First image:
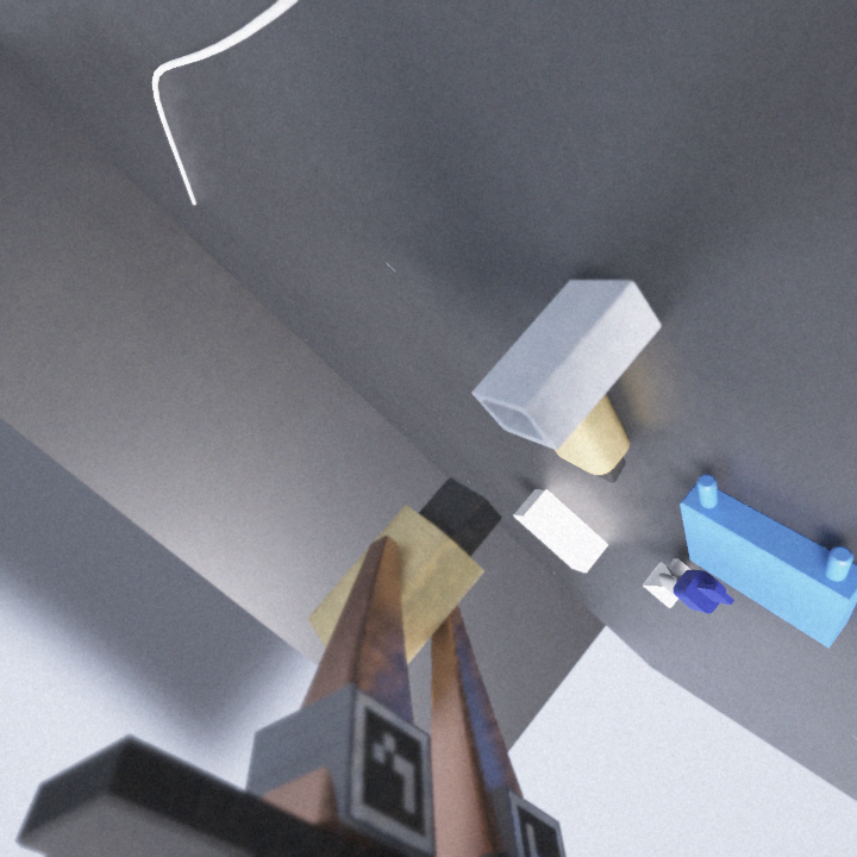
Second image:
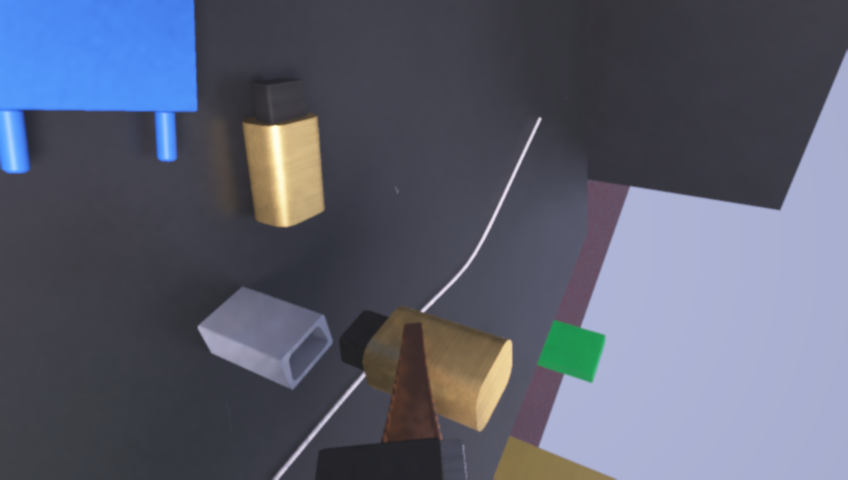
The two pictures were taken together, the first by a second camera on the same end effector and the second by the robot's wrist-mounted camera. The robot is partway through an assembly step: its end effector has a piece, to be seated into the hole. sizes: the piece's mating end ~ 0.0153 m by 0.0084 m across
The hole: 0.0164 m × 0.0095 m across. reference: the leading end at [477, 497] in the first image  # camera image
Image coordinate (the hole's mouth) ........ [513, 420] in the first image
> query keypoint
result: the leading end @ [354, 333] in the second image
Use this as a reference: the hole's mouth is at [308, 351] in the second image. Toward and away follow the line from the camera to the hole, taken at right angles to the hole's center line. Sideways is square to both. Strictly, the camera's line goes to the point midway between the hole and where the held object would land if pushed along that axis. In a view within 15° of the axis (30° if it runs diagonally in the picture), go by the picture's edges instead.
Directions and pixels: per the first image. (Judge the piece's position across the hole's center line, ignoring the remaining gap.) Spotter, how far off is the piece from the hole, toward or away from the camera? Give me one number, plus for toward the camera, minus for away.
-9.5 mm

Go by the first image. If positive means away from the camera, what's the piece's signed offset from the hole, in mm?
+9.5 mm

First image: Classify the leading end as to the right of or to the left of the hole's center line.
Right

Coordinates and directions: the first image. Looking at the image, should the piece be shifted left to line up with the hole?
Yes

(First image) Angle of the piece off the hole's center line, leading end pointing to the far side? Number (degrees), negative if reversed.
0
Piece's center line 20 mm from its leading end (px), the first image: [415, 570]
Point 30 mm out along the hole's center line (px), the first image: [415, 533]
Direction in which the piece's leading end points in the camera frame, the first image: [0.65, -0.74, 0.16]
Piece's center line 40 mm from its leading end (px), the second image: [488, 382]
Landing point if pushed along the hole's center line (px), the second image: [311, 317]
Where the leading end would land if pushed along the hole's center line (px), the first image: [523, 443]

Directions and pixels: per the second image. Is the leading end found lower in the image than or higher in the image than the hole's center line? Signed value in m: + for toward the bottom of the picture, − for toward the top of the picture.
-0.0093
